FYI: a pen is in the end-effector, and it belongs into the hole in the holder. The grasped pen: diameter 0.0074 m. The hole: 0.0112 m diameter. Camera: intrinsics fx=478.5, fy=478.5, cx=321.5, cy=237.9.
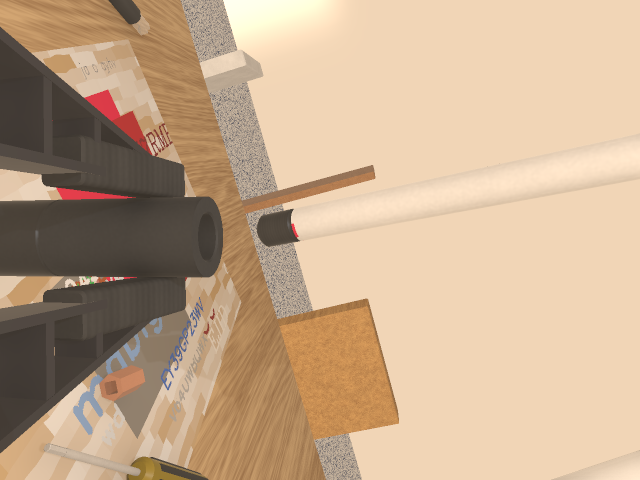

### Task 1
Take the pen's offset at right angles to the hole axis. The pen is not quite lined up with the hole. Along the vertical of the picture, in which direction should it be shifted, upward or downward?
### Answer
Downward

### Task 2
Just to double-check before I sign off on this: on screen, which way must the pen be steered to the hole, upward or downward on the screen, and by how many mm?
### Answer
Downward, 1.1 mm

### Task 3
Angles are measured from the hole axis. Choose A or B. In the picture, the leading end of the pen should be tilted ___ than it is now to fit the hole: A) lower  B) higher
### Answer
B

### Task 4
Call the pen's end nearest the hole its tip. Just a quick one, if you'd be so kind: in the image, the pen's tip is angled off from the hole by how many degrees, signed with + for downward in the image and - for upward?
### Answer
+9°

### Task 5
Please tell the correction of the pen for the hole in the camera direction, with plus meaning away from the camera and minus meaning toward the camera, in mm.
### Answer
+1.0 mm

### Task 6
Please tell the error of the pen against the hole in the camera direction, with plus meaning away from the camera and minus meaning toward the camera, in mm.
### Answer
-1.0 mm

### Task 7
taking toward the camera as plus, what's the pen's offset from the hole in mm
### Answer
+1.0 mm

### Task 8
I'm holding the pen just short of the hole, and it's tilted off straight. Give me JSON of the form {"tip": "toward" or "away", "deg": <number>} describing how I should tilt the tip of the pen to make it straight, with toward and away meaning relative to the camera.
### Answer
{"tip": "toward", "deg": 16}
